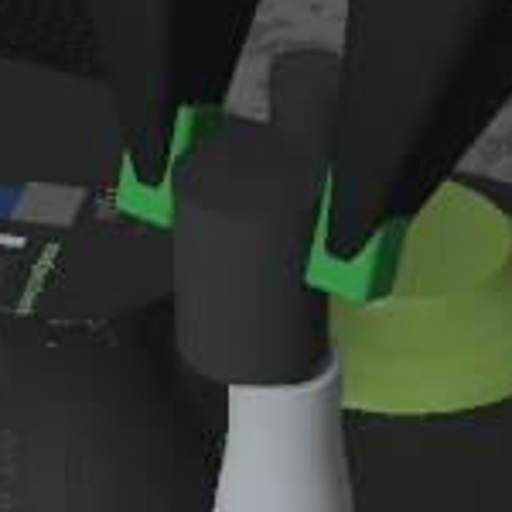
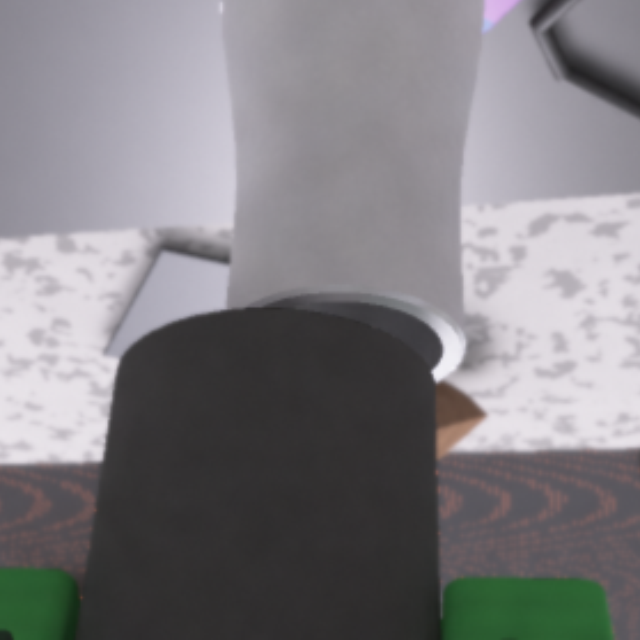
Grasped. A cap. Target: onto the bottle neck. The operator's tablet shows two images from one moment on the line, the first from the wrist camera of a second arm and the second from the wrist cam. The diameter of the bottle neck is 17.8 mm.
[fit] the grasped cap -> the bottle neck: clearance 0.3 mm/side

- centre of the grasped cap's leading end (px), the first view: (253, 340)
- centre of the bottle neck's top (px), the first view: (285, 355)
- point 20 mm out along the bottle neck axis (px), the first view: (287, 245)
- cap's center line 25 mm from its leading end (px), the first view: (252, 199)
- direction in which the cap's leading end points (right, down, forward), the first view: [-0.02, 0.69, 0.72]
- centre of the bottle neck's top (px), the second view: (343, 350)
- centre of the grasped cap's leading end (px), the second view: (276, 384)
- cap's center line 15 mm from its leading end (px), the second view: (263, 594)
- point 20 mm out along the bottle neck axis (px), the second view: (335, 637)
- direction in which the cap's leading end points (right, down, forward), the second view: [0.01, -0.78, 0.63]
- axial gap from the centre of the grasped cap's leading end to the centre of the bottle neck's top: 1.9 mm
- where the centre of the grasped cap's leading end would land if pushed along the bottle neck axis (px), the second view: (278, 360)
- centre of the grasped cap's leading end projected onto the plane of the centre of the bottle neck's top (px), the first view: (253, 350)
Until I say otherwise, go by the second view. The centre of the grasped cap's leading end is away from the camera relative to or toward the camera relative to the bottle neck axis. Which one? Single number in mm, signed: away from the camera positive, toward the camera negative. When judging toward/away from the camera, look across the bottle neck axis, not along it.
2.0
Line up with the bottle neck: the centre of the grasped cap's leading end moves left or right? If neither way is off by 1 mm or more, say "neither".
right
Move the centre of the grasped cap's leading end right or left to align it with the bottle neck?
right
